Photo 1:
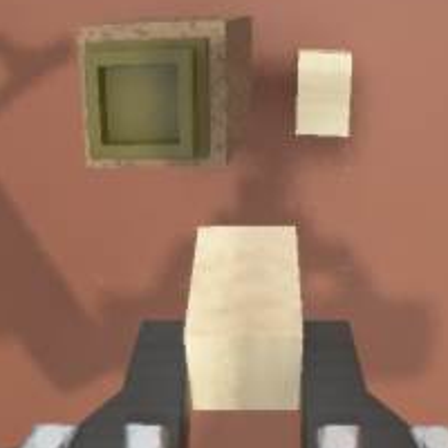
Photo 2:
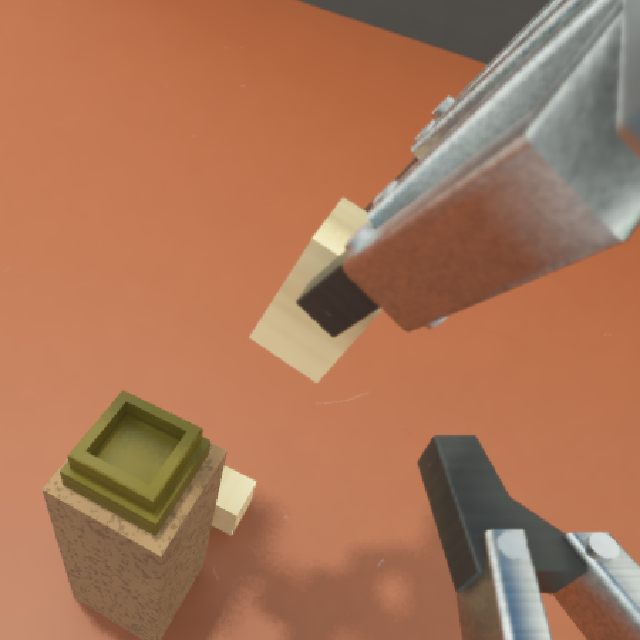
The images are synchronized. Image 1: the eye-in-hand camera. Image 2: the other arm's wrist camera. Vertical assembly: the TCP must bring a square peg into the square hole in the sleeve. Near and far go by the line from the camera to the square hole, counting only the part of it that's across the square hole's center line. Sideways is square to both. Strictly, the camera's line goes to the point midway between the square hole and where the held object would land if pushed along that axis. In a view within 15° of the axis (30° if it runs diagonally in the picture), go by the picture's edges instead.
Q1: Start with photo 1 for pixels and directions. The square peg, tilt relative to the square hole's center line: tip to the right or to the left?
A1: Left
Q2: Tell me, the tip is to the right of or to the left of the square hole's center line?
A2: Right
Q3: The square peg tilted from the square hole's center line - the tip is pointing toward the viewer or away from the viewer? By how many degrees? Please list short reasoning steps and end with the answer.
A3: Tip at (247, 264)
20 mm back along its center line: (245, 334)
If it were straight, that would be at (238, 310)
The difference has a component of 18.8 px away from the viewer
At about 5.09 px/mm, that's 18.8 / 5.09 = 3.7 mm
Its tail end leans asin(3.7 / 20) = 11° that way, so its tip points toward the viewer
=> Toward, 11°
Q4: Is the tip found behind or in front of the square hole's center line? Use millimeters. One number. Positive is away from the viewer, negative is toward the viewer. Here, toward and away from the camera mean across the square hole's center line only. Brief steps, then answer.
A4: Photo 1: tip at (247, 264), square hole at (138, 105)
Photo 2: tip at (297, 337), square hole at (137, 441)
Let g be the gap along the axis, d the offset away from photo 1's camera, and s the offset to the right in photo 1
s ≈ 38.8 mm
In photo 1 it looks -0.7 mm out along the axis: 0.29 g + 0.86 d - 0.41 s = -0.7
In photo 2 it looks 23.8 mm out along the axis: 0.57 g - 0.75 d + 0.34 s = 23.8
Solving: g = 29.0 mm, d = 7.9 mm
=> 7.9
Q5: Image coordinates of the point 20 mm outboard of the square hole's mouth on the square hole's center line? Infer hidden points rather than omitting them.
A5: (114, 120)
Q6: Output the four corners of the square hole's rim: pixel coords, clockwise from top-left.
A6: (97, 66), (177, 63), (179, 144), (101, 145)
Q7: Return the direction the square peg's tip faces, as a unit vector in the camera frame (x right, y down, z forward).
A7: [0.00, -0.66, 0.75]
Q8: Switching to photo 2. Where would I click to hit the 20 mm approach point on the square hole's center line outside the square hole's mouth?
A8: (136, 393)
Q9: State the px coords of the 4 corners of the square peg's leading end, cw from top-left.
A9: (279, 295), (342, 337), (316, 383), (248, 337)
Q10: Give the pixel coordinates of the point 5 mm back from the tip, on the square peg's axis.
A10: (307, 323)
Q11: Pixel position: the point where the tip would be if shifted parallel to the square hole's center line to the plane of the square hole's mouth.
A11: (274, 412)
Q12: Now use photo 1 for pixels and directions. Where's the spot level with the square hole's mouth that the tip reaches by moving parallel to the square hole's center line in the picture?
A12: (257, 217)
